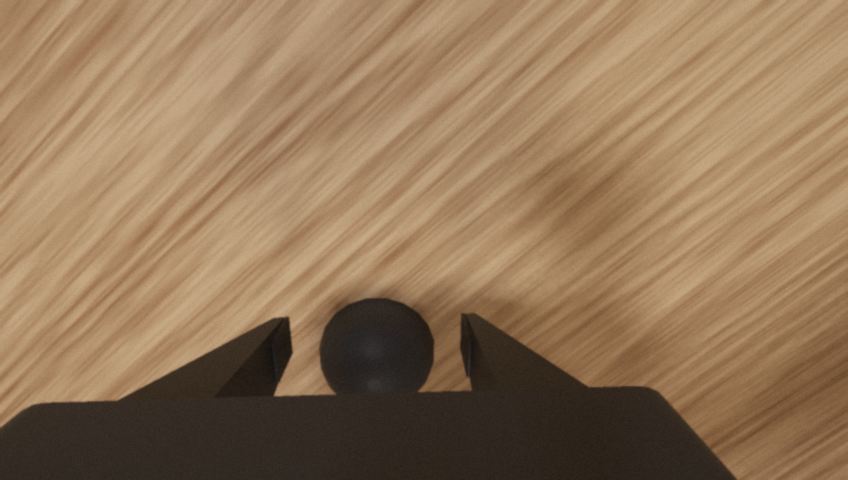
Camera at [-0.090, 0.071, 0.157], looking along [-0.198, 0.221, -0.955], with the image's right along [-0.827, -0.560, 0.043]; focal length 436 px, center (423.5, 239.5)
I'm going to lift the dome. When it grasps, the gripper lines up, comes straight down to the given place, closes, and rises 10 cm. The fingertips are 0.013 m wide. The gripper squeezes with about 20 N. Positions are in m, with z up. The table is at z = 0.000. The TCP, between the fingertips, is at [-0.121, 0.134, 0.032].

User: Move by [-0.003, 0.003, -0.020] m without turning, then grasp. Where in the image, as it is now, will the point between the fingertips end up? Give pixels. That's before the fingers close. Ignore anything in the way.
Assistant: [382, 316]

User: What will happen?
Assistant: It slips out as the fingers close.

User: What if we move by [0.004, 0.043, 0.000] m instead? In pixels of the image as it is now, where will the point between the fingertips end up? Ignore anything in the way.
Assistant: [298, 422]

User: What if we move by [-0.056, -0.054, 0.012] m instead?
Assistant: [636, 308]
